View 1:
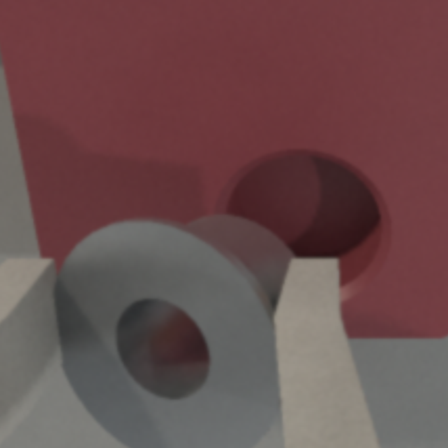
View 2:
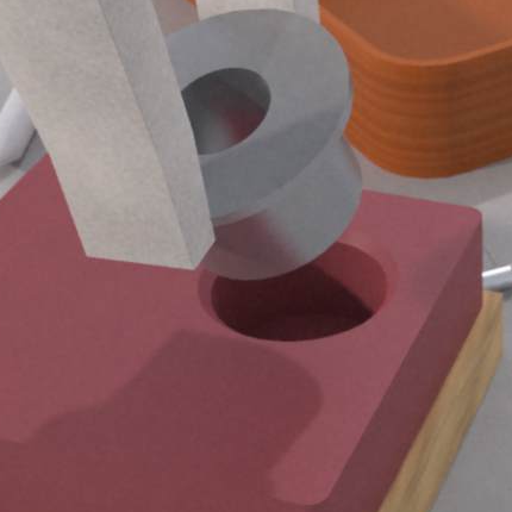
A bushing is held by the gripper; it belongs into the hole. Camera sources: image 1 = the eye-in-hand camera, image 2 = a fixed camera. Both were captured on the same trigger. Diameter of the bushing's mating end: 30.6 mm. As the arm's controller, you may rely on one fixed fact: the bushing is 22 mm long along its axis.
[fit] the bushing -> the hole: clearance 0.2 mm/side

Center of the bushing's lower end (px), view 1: [235, 298]
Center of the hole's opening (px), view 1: [302, 232]
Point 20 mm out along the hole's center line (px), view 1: [292, 284]
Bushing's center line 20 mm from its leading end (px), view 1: [169, 344]
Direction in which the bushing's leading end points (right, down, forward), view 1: [0.32, -0.30, 0.90]
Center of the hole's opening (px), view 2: [298, 279]
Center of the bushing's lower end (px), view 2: [271, 201]
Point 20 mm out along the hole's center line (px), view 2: [289, 181]
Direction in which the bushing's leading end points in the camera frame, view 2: [0.26, 0.54, 0.80]
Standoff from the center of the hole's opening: 22.5 mm
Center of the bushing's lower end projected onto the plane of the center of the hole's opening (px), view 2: [283, 313]
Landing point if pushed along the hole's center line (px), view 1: [252, 238]
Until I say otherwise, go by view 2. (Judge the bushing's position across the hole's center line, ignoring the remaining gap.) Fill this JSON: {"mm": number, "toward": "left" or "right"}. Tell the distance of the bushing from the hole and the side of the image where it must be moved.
{"mm": 3.1, "toward": "right"}
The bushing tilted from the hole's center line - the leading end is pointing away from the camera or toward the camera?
Away
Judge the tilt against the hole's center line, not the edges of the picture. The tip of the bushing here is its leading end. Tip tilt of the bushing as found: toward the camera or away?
As found, the tip is tilted 15° away from the camera.
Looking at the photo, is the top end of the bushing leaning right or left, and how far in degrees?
Left, 17°
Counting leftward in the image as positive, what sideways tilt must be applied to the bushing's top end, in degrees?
-17°
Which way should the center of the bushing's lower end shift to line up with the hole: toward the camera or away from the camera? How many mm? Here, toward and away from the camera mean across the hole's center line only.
Away, 9.5 mm
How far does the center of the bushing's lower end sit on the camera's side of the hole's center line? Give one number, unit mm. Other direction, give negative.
+9.5
